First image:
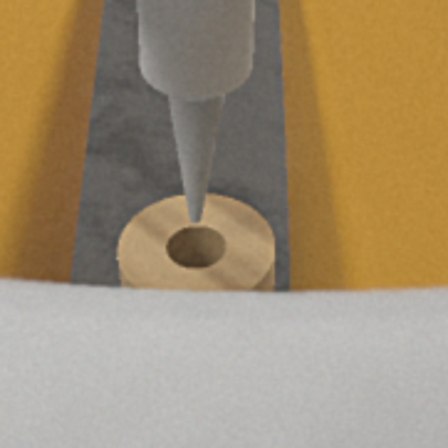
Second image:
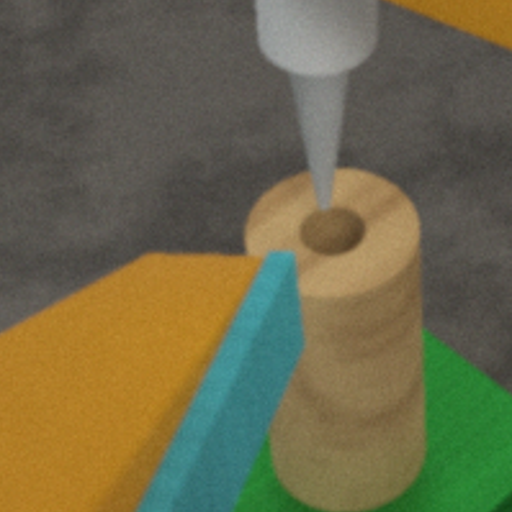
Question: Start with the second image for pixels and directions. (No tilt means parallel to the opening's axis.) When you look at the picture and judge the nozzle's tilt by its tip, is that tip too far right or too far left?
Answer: The tip is too far left.
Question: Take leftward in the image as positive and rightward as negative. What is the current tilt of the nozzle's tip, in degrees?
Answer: 2°
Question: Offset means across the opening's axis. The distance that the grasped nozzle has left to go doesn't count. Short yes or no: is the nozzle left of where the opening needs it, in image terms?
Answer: Yes
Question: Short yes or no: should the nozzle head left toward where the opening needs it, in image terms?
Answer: No
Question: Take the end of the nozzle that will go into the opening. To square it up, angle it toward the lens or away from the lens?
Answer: Away from the lens
